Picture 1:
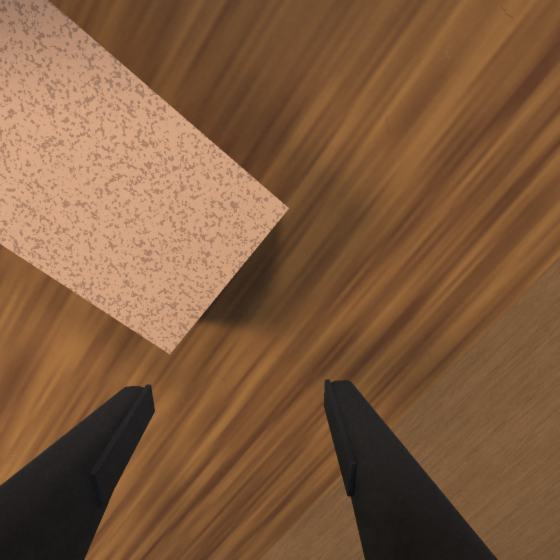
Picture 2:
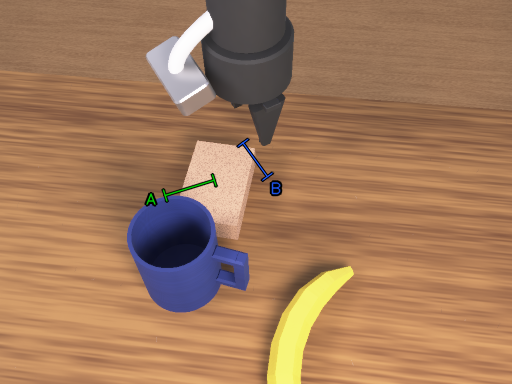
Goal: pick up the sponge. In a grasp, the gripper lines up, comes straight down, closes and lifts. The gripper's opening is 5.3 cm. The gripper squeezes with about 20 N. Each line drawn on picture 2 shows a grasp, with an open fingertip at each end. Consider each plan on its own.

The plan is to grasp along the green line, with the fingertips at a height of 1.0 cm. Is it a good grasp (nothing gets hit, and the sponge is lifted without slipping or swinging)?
No.

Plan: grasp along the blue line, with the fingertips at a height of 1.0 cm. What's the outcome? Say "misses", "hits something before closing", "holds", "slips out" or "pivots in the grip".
slips out
